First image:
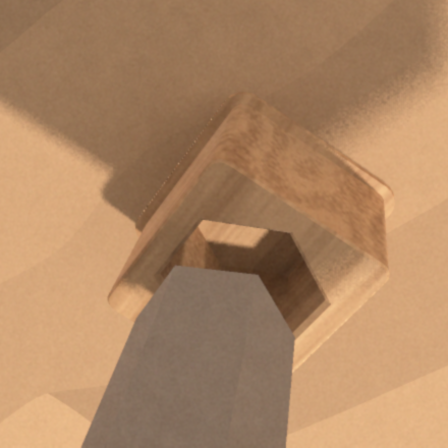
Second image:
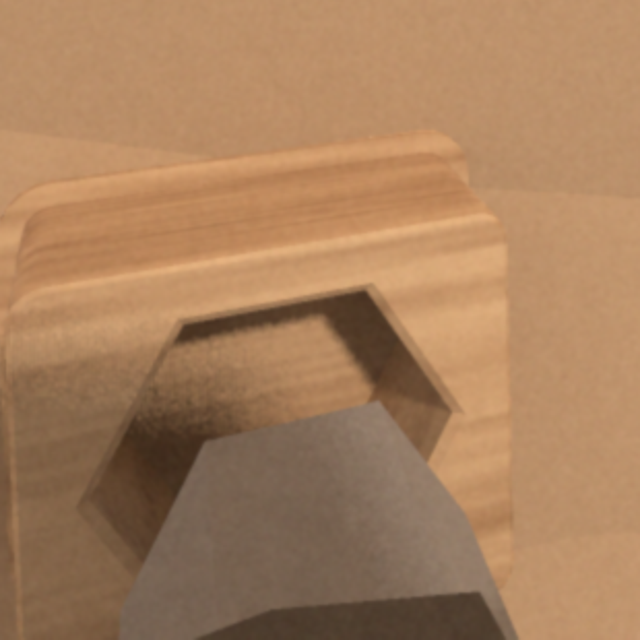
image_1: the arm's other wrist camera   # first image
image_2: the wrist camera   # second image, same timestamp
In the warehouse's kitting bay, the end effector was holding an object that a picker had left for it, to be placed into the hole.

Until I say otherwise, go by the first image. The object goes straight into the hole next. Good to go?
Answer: No. Shift the object 2 mm right. Then push it straight in.
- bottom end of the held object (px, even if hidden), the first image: [216, 322]
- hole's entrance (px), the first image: [240, 289]
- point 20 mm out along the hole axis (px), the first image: [214, 394]
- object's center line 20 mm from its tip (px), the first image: [184, 445]
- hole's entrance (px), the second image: [283, 458]
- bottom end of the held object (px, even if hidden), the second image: [301, 552]
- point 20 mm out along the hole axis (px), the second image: [323, 608]
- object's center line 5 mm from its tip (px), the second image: [308, 592]
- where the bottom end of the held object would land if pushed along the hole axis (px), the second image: [284, 489]
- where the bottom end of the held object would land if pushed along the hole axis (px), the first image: [227, 281]
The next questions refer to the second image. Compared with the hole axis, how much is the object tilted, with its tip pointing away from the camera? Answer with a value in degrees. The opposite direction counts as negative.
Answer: 1
